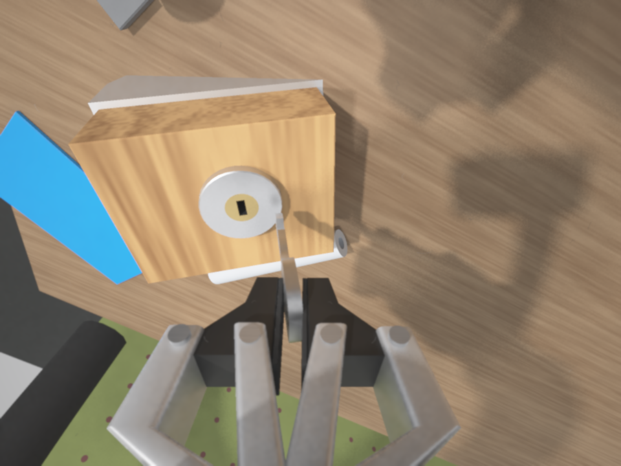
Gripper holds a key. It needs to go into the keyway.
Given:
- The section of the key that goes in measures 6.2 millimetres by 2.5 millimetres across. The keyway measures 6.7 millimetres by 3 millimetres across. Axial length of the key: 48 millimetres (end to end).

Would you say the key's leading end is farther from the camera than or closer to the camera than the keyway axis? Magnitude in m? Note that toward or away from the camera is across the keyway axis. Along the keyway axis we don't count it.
0.0019 m farther
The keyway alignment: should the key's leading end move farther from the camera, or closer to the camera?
closer
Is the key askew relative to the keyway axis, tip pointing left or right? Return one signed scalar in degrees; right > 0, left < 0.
2
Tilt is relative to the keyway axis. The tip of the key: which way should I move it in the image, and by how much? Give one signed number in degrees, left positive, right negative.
2°
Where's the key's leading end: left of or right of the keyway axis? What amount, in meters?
0.0127 m right
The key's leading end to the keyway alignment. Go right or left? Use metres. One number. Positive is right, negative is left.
-0.0127
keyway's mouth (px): [241, 207]
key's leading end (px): [278, 215]
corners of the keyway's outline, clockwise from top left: [236, 201], [244, 199], [247, 214], [239, 215]
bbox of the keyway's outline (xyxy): [236, 199, 247, 215]
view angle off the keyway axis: 35°
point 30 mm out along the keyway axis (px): [245, 267]
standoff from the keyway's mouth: 0.0043 m
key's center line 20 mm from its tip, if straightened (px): [285, 252]
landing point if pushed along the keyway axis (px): [277, 208]
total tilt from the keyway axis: 2°
